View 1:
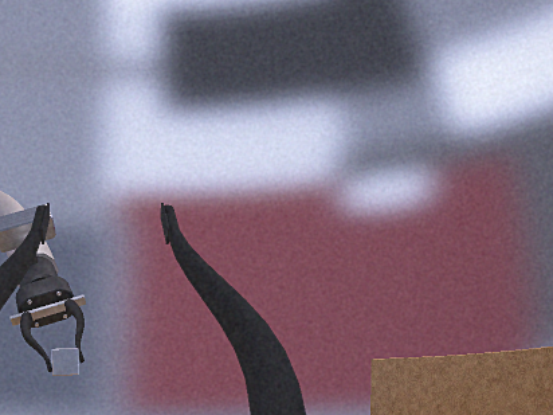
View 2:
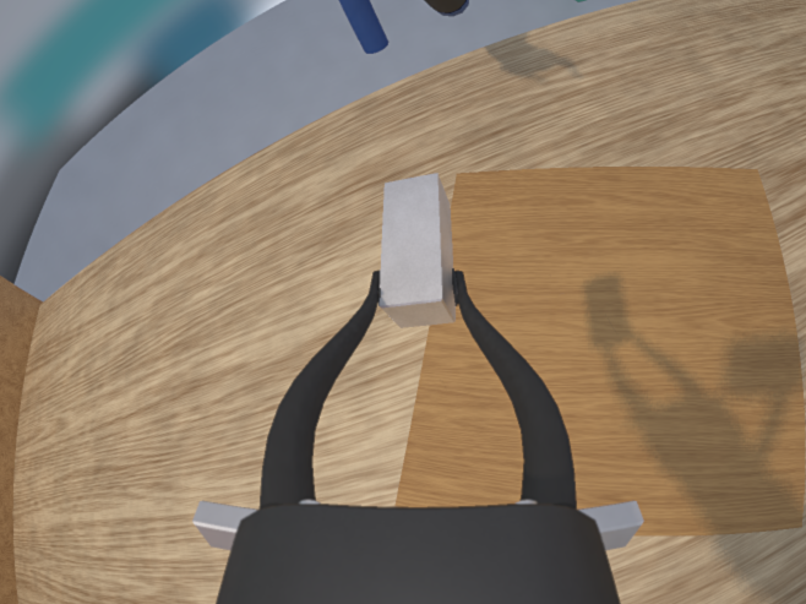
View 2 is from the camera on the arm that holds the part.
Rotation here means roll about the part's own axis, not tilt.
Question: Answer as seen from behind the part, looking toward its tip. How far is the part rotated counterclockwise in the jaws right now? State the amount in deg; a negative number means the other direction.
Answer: 16
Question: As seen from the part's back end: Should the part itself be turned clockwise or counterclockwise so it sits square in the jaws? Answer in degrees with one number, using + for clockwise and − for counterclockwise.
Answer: 16
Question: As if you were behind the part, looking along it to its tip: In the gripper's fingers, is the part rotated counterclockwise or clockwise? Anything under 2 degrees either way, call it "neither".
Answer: counterclockwise
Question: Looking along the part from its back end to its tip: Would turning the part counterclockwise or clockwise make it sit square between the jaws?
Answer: clockwise
